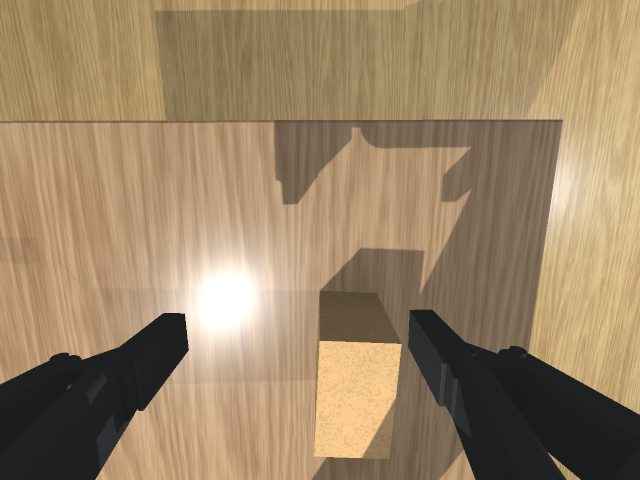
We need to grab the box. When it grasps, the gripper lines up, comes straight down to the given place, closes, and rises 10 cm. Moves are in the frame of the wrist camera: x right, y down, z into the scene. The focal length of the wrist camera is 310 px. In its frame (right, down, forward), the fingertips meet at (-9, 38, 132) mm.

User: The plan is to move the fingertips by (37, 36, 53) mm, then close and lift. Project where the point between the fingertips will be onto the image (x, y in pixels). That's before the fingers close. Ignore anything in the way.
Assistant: (366, 365)

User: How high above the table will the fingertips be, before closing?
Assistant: 63 mm

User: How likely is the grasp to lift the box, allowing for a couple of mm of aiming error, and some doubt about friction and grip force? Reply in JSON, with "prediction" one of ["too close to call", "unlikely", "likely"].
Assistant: {"prediction": "likely"}

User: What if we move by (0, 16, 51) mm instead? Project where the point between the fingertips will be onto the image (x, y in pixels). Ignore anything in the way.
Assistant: (304, 332)

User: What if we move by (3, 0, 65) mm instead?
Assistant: (309, 300)

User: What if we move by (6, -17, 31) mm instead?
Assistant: (312, 281)

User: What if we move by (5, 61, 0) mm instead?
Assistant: (309, 474)

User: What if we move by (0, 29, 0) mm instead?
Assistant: (297, 397)

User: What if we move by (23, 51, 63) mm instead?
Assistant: (342, 382)

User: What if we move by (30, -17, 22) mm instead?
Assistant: (362, 283)

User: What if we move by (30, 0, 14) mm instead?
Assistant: (364, 321)
